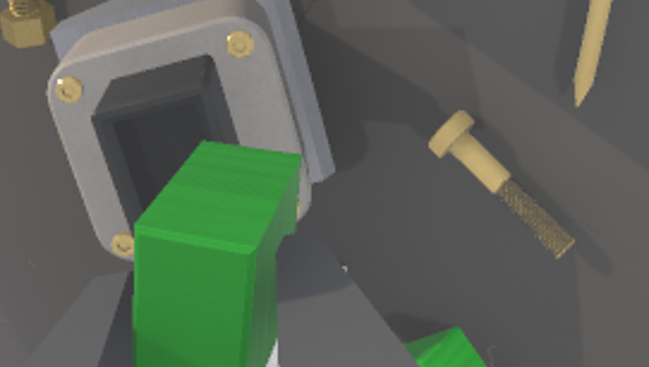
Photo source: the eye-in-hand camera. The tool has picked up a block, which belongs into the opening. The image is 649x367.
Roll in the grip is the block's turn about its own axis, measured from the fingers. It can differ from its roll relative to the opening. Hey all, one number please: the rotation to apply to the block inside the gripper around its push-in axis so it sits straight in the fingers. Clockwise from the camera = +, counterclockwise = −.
-19°

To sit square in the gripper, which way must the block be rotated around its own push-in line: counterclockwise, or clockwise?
It must be rotated counterclockwise, by 19 degrees.

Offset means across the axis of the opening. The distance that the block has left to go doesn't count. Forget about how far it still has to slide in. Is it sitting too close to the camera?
Yes

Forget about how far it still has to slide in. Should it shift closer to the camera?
No

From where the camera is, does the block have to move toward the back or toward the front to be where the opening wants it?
back

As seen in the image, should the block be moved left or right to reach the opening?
Left

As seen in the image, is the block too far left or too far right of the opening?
Too far right

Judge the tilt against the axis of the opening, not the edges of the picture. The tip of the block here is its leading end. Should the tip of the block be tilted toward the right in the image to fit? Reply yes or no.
no

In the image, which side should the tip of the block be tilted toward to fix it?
Left

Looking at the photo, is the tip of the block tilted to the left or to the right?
To the right.

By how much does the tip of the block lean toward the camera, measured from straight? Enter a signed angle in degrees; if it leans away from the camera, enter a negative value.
2°

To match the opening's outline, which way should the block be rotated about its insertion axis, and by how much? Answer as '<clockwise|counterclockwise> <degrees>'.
counterclockwise 19
